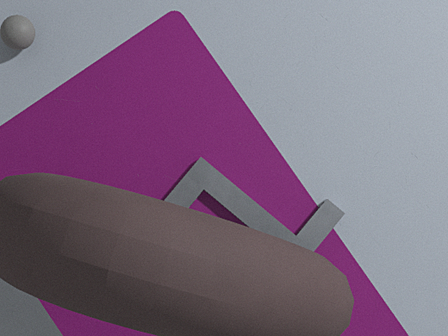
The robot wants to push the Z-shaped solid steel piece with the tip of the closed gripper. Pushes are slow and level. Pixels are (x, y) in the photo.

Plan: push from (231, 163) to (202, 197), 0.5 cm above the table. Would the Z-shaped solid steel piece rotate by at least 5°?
Yes
